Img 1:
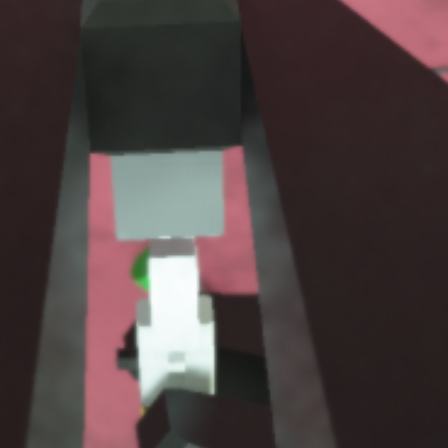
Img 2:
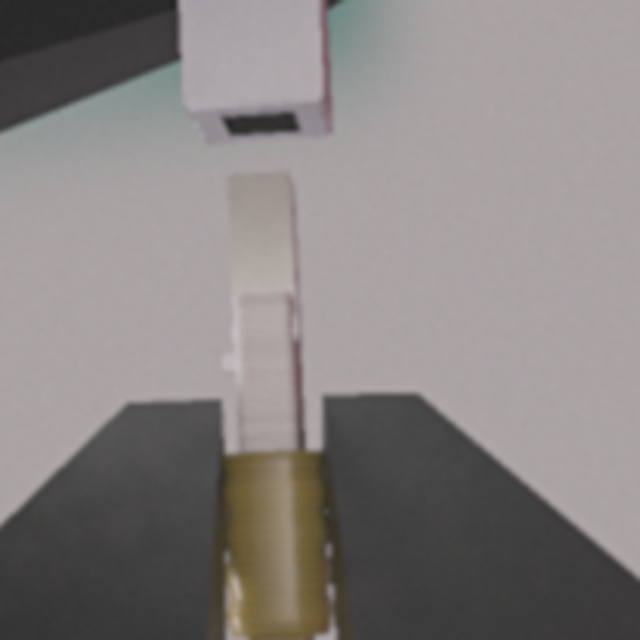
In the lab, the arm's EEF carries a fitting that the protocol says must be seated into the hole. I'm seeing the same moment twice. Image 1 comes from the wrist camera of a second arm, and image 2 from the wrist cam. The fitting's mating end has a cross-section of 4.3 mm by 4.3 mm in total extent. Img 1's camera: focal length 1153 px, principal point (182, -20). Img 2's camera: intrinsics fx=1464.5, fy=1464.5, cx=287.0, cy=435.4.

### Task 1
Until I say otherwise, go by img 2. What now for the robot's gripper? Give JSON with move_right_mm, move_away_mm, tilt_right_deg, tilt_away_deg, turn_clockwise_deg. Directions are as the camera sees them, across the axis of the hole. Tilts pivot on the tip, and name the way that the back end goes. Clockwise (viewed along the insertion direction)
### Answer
{"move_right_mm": 0.2, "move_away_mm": 0.1, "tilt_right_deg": 0, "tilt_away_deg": 0, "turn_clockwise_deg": 0}

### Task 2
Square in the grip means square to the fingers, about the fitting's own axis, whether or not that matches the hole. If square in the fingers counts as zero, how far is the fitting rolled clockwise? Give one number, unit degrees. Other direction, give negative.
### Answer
-6
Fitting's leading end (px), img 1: (172, 242)
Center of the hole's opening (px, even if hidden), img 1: (168, 206)
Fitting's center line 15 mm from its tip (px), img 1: (176, 361)
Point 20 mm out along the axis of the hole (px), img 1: (176, 367)
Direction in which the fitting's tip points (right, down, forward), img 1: [-0.02, -0.88, -0.47]
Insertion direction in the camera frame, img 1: [-0.03, -0.89, -0.46]
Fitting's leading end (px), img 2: (261, 180)
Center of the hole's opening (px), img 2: (261, 124)
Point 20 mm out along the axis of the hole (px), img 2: (273, 410)
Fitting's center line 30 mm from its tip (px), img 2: (281, 616)
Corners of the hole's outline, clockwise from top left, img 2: (222, 116), (293, 111), (299, 131), (231, 136)
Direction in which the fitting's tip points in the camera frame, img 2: [-0.05, -1.00, 0.07]
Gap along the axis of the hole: 4.0 mm
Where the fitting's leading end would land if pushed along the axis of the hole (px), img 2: (259, 123)
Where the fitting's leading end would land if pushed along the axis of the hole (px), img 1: (170, 207)
